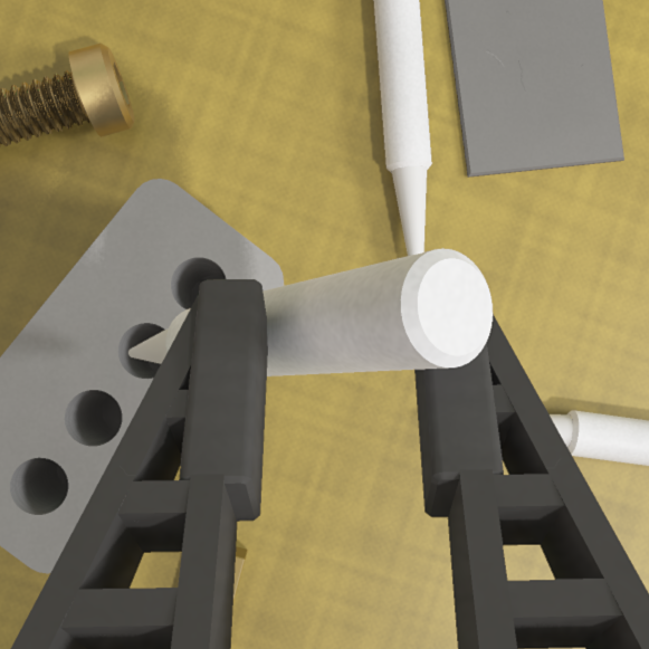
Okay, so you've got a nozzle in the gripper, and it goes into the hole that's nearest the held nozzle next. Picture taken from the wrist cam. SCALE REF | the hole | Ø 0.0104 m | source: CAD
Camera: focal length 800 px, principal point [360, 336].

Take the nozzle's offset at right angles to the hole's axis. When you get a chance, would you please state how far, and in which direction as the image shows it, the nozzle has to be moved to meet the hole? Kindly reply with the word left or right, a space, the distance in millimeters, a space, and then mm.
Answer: right 1 mm
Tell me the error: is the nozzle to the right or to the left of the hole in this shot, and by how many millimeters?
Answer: To the left, 1 millimeter
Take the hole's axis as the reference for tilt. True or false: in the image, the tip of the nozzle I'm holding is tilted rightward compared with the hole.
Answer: False
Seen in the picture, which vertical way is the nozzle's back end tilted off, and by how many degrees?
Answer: Up, 2°
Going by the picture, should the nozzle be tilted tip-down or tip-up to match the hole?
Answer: tip-up
